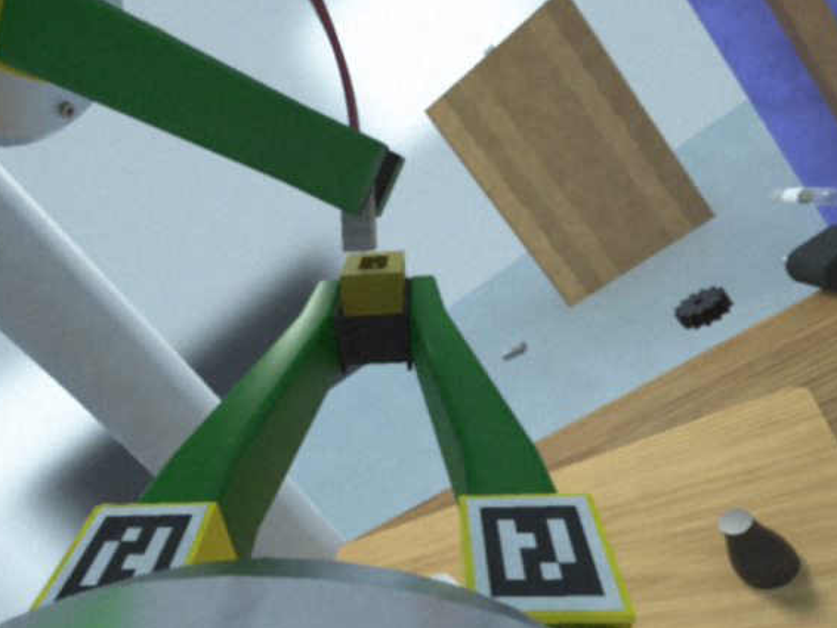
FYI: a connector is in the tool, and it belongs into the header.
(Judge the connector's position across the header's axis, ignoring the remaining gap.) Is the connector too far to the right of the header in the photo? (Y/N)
N
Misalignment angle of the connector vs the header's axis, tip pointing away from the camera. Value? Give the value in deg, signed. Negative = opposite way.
-13
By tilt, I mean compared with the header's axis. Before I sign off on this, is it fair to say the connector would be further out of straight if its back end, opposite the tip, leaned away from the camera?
Yes
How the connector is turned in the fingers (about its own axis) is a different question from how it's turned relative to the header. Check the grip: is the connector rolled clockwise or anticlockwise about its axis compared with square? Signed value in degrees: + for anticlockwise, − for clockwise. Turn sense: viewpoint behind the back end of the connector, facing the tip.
7
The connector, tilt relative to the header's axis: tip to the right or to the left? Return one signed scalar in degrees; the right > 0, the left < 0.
-3
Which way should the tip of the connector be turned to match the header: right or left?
Right
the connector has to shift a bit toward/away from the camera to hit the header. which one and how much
away, 5.7 mm
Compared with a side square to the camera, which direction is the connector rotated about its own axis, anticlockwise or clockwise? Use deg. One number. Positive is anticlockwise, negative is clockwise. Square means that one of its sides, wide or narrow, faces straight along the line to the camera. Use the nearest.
-8
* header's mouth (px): [373, 262]
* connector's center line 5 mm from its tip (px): [359, 229]
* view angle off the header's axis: 74 degrees
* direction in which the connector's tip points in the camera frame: [0.03, 0.98, 0.18]
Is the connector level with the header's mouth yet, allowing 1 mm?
no
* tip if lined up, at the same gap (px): [371, 244]
